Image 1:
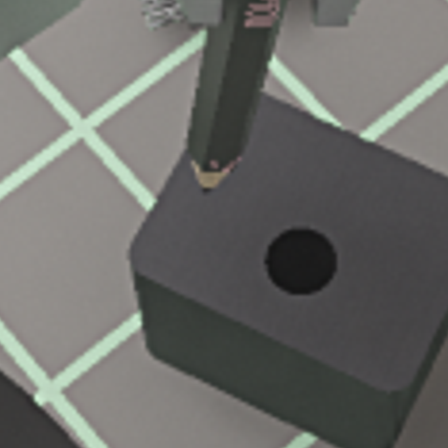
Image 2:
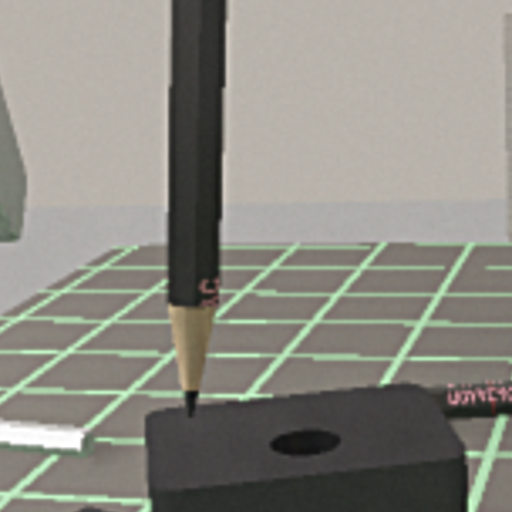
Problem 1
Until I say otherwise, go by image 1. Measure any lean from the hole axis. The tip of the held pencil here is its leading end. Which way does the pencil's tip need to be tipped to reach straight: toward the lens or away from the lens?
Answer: Toward the lens, by 2.5°.

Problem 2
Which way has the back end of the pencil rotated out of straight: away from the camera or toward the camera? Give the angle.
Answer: Toward the camera, 2.5°

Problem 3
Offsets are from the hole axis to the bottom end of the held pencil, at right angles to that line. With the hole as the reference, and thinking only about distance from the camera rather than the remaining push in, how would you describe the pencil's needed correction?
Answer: Closer to the camera

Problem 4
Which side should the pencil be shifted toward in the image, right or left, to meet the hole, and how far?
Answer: Right, 15 mm

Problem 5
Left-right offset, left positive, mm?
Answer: 15 mm

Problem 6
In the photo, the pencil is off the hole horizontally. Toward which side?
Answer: The left side

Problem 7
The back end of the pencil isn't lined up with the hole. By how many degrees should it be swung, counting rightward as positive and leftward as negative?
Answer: -6.0°
